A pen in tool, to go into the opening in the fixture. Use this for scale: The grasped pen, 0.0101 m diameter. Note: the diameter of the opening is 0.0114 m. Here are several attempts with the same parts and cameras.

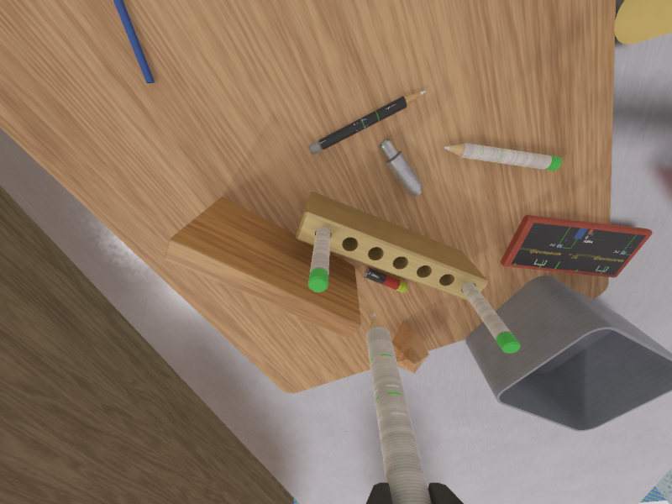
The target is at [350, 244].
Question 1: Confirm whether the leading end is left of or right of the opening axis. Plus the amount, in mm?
right, 7.9 mm

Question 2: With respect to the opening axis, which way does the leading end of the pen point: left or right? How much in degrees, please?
0 deg

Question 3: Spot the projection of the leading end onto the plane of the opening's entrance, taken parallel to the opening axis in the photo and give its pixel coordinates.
[361, 243]

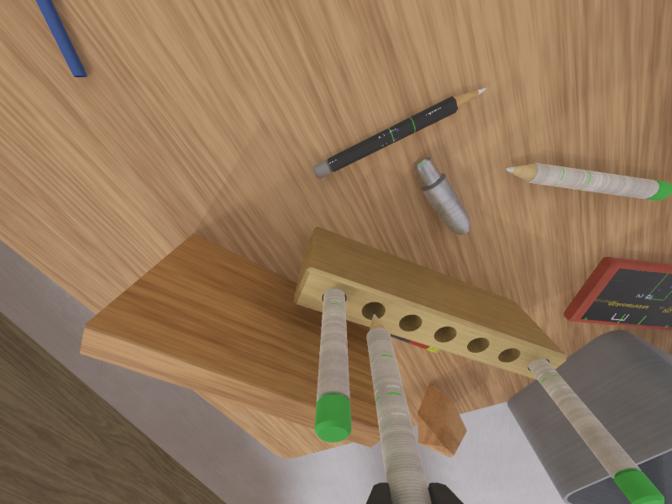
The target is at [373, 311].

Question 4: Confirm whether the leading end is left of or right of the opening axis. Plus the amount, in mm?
0.0 mm

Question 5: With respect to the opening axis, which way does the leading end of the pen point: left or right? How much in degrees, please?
0 deg

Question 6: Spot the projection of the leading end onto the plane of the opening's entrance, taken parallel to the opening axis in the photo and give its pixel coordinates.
[373, 311]
